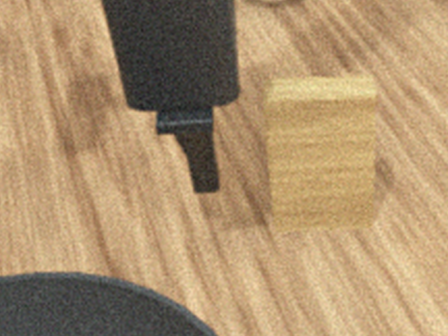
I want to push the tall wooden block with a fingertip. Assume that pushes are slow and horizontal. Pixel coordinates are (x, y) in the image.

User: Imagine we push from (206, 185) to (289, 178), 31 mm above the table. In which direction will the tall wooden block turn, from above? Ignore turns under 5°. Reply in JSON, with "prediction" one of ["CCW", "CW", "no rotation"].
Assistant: {"prediction": "no rotation"}
